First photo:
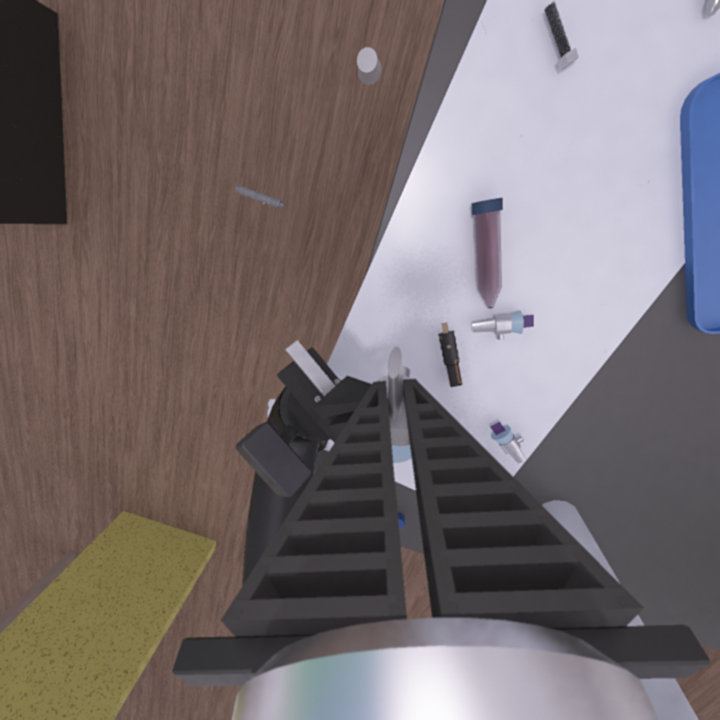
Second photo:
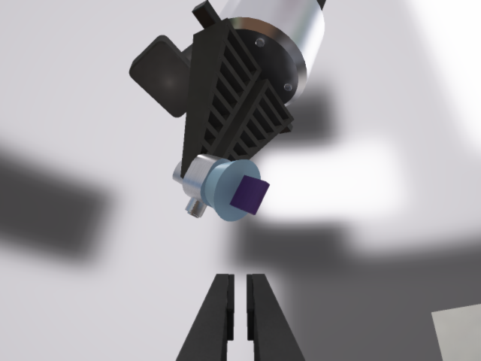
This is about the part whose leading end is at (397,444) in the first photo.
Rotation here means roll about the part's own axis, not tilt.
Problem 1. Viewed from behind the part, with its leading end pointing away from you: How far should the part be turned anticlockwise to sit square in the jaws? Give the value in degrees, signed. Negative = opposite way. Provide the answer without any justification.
11
